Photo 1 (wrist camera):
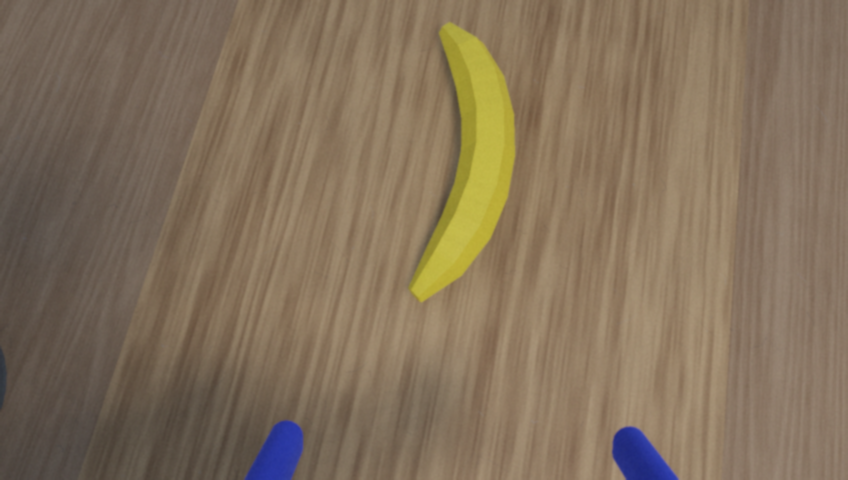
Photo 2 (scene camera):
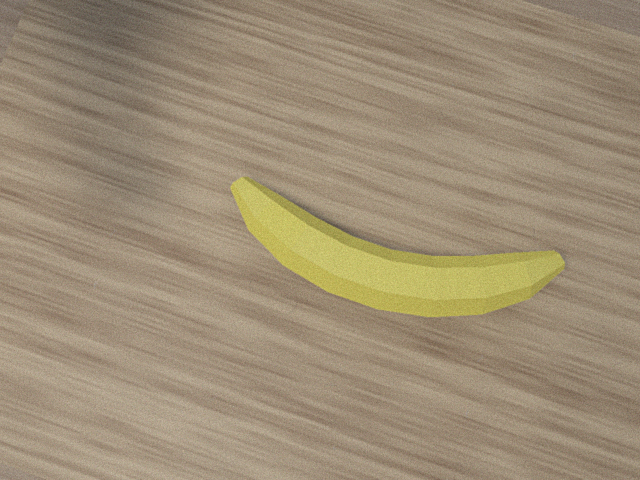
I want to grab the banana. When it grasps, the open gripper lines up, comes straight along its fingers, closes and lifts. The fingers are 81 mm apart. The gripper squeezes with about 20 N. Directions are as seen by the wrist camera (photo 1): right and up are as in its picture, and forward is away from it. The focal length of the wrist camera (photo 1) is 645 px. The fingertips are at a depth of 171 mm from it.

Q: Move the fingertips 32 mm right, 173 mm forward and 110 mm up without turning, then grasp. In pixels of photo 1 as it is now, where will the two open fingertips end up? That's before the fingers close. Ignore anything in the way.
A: (424, 131) and (576, 134)

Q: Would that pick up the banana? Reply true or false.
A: true

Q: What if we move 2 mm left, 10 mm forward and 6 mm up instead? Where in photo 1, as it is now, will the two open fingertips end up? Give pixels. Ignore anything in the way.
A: (305, 407) and (593, 411)

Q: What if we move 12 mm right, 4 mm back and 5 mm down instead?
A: (349, 461) and (662, 466)
